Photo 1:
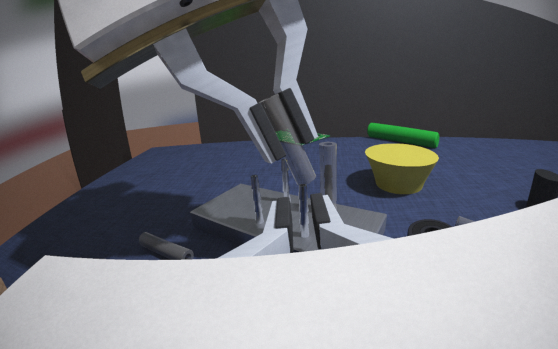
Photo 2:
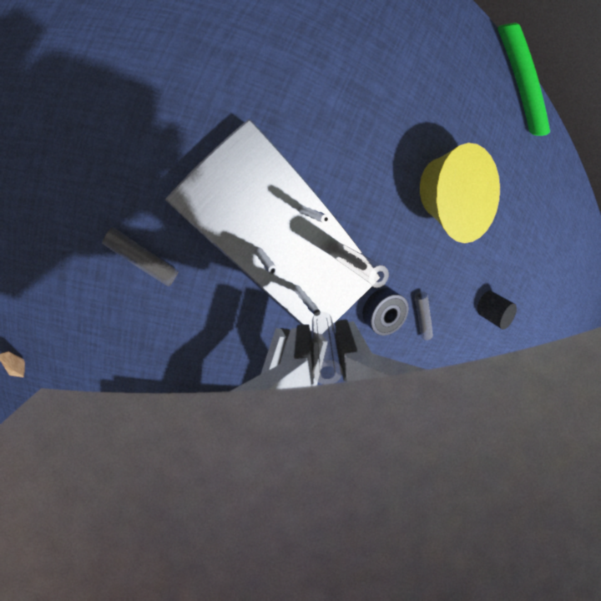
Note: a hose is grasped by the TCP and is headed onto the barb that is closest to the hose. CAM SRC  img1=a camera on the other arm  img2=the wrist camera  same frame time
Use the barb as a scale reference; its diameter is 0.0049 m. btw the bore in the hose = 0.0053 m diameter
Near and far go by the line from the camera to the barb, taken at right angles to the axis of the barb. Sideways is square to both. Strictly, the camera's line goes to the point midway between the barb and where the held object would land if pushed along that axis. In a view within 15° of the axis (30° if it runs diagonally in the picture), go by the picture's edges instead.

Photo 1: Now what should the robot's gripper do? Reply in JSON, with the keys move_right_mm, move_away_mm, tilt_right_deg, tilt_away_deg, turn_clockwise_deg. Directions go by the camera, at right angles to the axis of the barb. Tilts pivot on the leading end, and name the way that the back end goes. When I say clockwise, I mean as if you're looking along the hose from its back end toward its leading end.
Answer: {"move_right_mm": -2.0, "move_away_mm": 2.1, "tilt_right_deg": 21, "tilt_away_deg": 1, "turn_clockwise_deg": 0}
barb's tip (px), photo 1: (302, 185)
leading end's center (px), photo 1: (306, 180)
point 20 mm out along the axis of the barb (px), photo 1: (300, 145)
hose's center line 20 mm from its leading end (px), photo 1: (289, 143)
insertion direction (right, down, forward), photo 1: [0.07, 0.93, 0.36]
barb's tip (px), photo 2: (317, 312)
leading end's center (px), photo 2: (322, 320)
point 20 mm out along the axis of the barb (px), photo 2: (335, 334)
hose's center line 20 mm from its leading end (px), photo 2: (324, 341)
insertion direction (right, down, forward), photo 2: [-0.32, -0.41, 0.85]
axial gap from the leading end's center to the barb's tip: 3.5 mm
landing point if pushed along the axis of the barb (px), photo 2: (319, 317)
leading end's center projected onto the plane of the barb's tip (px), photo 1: (306, 186)
